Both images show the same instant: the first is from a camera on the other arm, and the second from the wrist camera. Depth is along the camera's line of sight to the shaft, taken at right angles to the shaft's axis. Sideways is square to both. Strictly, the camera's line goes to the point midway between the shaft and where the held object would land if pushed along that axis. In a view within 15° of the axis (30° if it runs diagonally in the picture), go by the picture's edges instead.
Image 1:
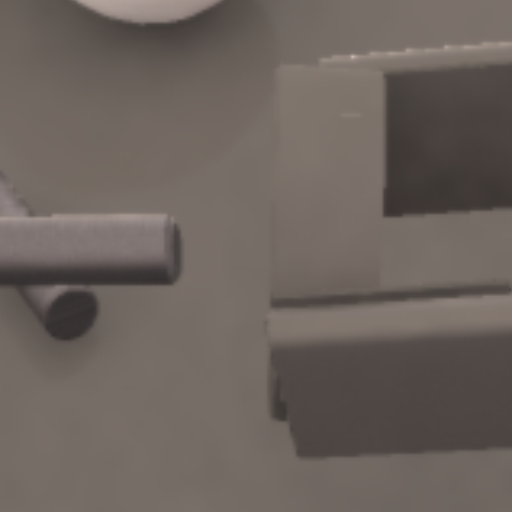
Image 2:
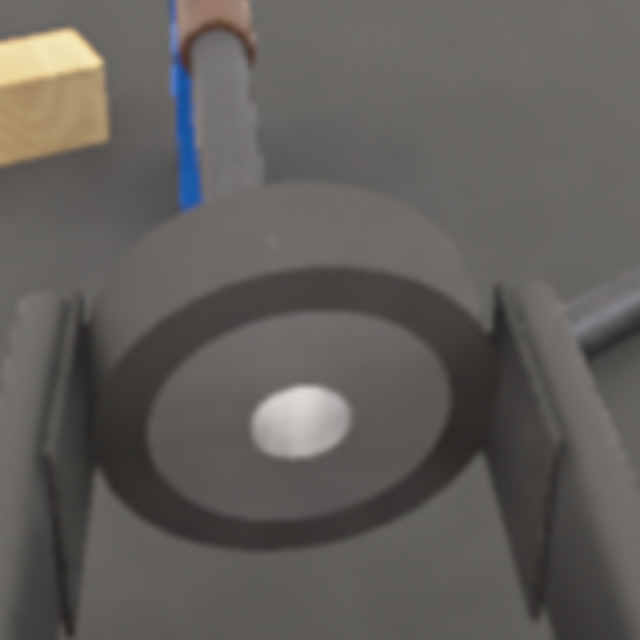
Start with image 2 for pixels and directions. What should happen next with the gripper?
Tilt the held roller's back end 3° left and 8° towards the camera, pivoting on its leading end. Move the held roller 3.2 mm left and 2.6 mm towards the camera. Then slide it straight on.
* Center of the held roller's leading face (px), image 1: (271, 247)
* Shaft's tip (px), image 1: (177, 250)
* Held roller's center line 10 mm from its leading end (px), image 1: (344, 252)
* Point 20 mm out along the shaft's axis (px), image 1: (325, 249)
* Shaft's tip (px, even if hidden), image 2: (243, 260)
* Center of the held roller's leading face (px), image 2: (281, 333)
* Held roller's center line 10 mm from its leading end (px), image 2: (295, 396)
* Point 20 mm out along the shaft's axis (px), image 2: (255, 361)
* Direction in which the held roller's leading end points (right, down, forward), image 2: [-0.17, -0.70, 0.69]
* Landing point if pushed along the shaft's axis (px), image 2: (272, 274)
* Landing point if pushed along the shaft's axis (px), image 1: (183, 248)
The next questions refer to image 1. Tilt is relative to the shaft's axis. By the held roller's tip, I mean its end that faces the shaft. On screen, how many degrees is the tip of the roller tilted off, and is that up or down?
4°, up
